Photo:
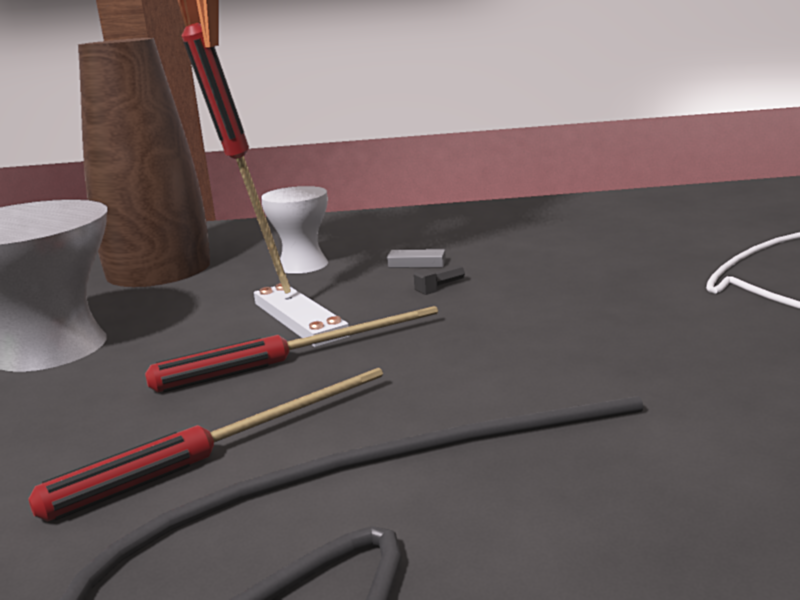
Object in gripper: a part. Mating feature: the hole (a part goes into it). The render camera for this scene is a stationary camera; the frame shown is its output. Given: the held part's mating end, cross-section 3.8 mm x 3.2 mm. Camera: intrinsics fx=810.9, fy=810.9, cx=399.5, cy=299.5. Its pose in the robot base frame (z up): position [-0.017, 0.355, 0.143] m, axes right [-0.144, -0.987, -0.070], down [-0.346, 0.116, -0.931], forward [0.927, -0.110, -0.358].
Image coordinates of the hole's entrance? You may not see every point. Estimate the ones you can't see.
(288, 298)
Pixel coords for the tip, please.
(288, 292)
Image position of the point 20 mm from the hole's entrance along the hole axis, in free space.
(283, 259)
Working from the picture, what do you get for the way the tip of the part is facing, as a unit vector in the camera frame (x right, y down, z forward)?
[0.24, 0.85, 0.48]
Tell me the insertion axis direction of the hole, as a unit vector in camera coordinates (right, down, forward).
[0.07, 0.93, 0.36]
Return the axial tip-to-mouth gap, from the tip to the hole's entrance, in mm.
3
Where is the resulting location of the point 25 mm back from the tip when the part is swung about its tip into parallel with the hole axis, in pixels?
(281, 242)
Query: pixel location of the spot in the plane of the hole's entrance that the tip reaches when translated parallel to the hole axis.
(288, 298)
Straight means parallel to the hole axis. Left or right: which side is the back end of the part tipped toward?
Left
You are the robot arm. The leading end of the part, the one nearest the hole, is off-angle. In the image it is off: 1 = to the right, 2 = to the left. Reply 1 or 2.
1
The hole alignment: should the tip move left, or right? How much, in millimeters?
0 mm
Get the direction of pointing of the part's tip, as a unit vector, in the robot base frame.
[0.11, -0.19, -0.98]
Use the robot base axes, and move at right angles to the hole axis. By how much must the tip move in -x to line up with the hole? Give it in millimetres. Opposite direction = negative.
0
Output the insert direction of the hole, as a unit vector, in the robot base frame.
[0.00, 0.00, -1.00]
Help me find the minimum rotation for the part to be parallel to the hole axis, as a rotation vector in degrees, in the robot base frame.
[11, 7, 0]
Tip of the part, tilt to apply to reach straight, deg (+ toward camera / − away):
6°
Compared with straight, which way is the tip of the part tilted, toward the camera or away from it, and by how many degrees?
Away from the camera, 6°
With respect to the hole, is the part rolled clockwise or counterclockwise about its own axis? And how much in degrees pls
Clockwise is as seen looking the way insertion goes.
Hard to tell from this view: probably between 9° clockwise and 50° counterclockwise. A closer look or another angle would help.
